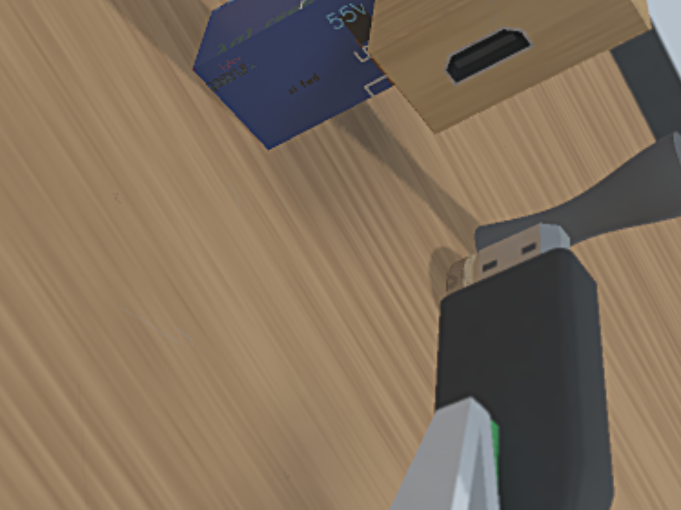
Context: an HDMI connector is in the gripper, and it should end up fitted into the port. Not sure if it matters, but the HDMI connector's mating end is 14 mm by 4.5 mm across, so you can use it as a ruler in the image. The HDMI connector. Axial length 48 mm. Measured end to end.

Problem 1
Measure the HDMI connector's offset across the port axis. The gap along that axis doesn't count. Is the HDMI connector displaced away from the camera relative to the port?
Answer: Yes

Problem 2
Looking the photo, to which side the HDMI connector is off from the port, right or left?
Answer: Right
